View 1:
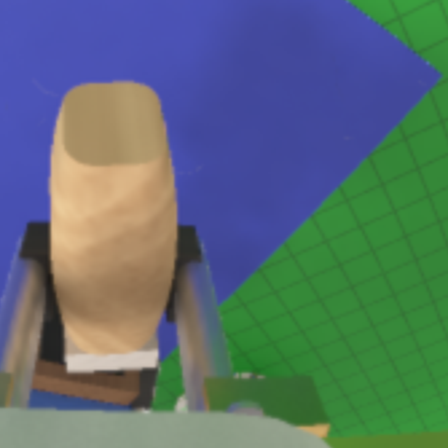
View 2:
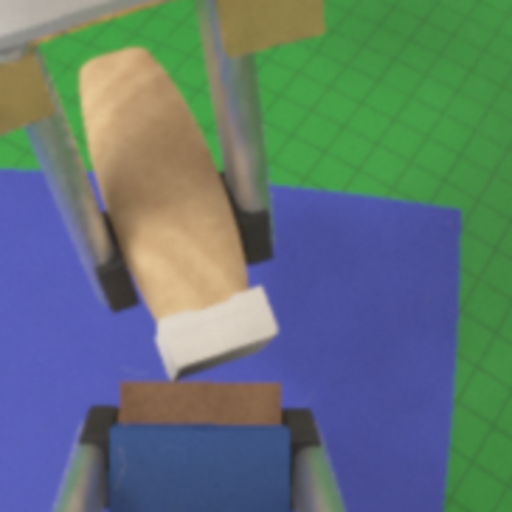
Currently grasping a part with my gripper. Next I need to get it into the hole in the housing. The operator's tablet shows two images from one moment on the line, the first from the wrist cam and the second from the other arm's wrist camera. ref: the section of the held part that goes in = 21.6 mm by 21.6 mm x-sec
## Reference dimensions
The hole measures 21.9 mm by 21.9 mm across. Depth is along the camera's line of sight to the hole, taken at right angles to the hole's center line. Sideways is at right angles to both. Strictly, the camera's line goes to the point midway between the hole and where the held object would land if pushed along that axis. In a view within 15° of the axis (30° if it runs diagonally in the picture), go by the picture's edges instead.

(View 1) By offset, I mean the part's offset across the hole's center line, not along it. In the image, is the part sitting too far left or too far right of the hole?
Right

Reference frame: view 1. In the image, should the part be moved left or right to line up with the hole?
Left

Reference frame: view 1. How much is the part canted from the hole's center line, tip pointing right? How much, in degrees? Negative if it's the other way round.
+17

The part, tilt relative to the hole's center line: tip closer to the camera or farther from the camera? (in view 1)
Farther

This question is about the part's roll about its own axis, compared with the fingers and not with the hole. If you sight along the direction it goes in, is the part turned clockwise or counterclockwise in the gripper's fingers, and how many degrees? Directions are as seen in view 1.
Counterclockwise, 5 degrees
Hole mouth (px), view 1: (84,329)
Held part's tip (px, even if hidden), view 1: (108,333)
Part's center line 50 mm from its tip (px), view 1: (111,205)
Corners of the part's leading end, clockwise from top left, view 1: (67,300), (145,296), (153,367), (69,371)
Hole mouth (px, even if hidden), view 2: (200,391)
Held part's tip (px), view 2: (222,359)
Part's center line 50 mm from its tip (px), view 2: (144,152)
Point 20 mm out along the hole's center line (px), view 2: (201,300)
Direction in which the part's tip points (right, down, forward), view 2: [0.34, 0.94, -0.05]
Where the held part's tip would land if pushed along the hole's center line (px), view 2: (221,389)
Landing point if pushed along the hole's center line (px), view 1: (100,344)

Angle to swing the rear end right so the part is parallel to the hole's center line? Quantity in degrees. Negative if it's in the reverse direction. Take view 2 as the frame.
+20

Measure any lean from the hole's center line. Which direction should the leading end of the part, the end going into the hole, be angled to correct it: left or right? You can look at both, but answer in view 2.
left

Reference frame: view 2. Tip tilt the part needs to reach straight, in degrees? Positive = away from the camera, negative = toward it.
-2°

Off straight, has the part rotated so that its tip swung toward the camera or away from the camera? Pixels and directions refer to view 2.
Away from the camera
